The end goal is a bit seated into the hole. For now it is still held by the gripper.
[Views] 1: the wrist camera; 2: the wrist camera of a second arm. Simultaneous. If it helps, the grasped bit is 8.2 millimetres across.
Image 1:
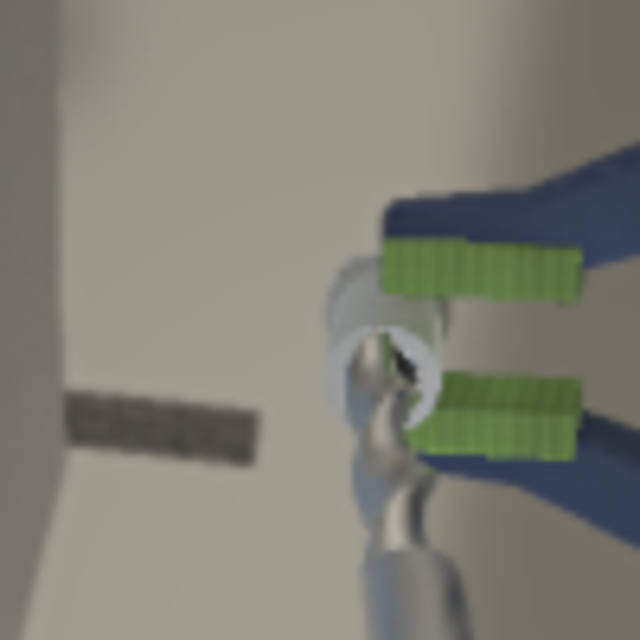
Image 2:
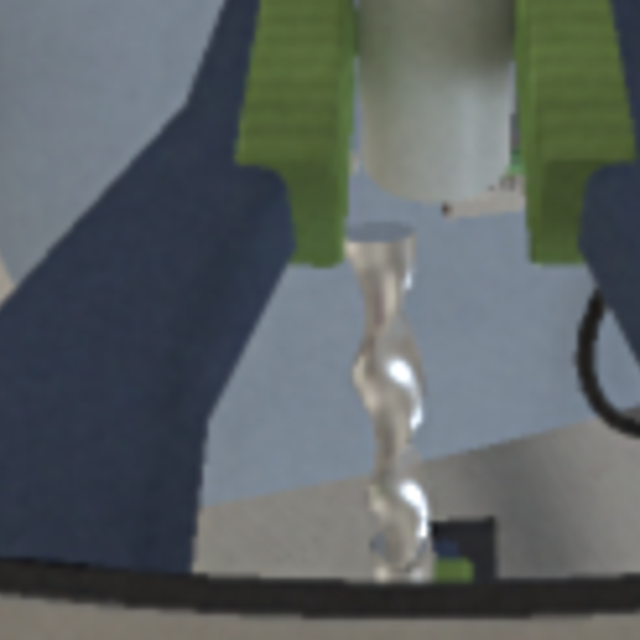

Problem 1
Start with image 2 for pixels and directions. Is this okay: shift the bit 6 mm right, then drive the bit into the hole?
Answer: No. Tilt the bit's rear end 5° away from the camera, pivoting on its leading end. Then make that move, and guide it straight in.
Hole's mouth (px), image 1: (381, 381)
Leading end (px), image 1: (378, 360)
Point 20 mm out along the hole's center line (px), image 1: (375, 446)
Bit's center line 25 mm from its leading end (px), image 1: (392, 452)
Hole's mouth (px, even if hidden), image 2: (436, 156)
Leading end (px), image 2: (376, 232)
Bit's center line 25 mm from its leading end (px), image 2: (389, 405)
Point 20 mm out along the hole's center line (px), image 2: (437, 302)
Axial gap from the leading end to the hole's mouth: 10 mm
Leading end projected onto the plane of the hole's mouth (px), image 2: (372, 157)
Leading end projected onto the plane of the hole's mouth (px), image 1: (381, 333)

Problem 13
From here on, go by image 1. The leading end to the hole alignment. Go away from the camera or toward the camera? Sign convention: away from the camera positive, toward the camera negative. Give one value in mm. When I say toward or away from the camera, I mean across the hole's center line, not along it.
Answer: 6

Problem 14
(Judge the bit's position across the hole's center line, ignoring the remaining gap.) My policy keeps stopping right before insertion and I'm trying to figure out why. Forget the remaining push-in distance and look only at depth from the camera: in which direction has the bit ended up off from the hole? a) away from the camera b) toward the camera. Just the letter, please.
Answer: b
